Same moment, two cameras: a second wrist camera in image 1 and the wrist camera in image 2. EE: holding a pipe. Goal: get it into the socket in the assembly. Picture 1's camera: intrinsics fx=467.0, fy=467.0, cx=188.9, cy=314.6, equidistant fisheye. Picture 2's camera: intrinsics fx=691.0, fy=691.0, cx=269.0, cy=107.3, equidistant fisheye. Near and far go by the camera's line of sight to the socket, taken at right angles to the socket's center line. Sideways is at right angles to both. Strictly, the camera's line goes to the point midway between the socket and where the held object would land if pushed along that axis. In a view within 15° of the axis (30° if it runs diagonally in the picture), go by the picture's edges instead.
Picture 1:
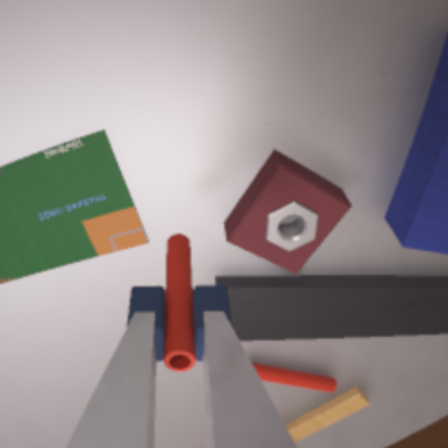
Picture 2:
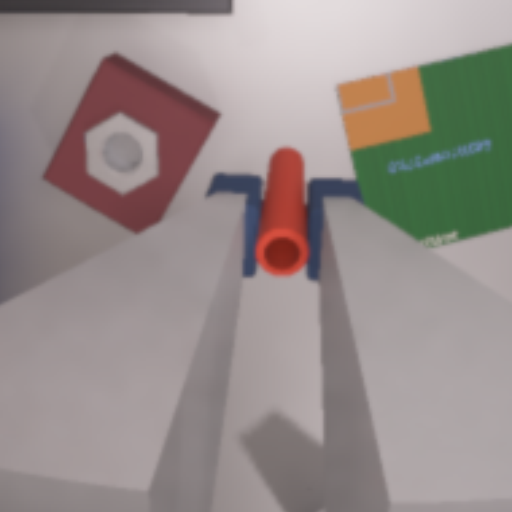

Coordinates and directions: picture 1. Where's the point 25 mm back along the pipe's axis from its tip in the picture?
(178, 287)
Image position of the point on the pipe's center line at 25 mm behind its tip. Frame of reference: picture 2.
(285, 195)
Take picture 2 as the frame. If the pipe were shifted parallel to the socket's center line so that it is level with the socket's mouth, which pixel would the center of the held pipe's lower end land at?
(286, 156)
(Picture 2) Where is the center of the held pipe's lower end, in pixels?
(286, 164)
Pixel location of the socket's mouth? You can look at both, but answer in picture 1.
(292, 227)
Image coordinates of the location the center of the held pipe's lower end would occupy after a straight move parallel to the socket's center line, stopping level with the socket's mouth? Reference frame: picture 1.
(178, 231)
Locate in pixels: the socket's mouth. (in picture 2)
(120, 154)
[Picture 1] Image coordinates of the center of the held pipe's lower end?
(178, 243)
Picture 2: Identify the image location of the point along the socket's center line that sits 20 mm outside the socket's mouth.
(100, 175)
